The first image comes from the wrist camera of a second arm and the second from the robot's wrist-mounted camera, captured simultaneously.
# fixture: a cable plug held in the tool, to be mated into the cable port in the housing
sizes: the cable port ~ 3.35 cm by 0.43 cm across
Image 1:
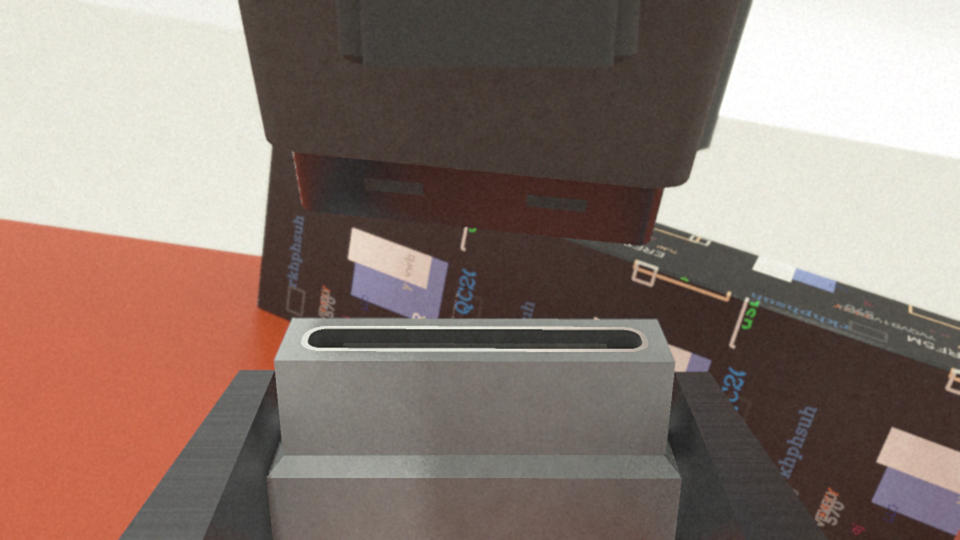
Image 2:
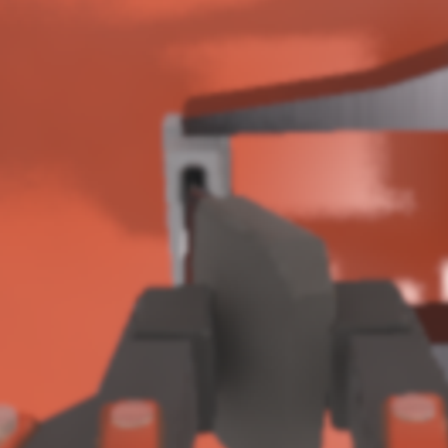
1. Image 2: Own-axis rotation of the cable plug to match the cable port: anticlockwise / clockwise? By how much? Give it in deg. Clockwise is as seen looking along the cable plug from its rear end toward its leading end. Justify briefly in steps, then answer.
Across its leading end, its midline runs from (189, 377) to (197, 188)
Matched to the cable port, that would run from (198, 375) to (187, 190)
So it's rolled about 6° clockwise
So: 6 deg anticlockwise
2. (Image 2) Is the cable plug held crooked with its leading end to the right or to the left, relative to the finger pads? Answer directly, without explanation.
Left
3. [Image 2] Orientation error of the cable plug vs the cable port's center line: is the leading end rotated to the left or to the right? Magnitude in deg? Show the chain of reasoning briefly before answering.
Leading end at (193, 286)
30 mm back along its center line: (276, 354)
If it were straight, that would be at (180, 371)
The difference has a component of 93.2 px to the right
At about 7.15 px/mm, that's 93.2 / 7.15 = 13.0 mm
Its rear end leans asin(13.0 / 30) = 26° that way, so its leading end points to the left
So: 26 deg left
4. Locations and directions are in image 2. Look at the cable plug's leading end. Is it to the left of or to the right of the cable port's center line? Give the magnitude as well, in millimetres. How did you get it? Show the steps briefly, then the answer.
Leading end at (193, 286), cable port at (197, 256)
Gap along the axis ≈ 13.2 mm
Pushed straight in, it lands at (197, 256)
Its miss has a component of 0.0 px to the left
Scale that way ≈ 5.58 px/mm
Offset = 0.0 / 5.58 = 0.0 mm
So: 0.0 mm
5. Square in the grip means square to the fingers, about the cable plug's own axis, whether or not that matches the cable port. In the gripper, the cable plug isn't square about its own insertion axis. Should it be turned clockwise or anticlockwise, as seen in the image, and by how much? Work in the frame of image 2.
anticlockwise, 6°
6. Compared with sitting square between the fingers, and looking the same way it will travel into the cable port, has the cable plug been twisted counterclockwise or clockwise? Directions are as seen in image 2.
clockwise
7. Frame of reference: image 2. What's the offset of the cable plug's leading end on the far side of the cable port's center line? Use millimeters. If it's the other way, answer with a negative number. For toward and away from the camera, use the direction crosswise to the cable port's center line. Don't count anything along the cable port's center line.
0.0
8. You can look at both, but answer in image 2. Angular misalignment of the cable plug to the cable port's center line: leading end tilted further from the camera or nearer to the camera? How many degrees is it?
7 deg further
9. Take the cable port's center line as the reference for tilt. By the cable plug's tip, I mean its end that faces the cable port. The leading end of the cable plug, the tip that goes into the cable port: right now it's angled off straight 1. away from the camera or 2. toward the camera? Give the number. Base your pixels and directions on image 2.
1
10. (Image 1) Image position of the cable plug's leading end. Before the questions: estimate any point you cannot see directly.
(476, 214)
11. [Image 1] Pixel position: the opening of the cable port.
(475, 339)
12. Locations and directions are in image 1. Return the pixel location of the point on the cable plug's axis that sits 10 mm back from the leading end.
(479, 133)
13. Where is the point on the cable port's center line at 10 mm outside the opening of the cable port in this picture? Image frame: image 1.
(475, 246)
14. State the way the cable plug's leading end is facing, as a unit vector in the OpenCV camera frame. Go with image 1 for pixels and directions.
[-0.03, 0.65, 0.76]
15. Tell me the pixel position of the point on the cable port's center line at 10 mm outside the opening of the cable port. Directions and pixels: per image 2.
(194, 278)
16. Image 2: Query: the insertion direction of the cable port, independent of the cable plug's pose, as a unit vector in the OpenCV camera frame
[0.03, -0.36, 0.93]
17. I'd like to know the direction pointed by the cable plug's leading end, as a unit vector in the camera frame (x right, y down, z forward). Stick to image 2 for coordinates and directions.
[-0.42, -0.29, 0.86]
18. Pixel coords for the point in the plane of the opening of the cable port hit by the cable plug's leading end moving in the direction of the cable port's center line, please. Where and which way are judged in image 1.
(475, 339)
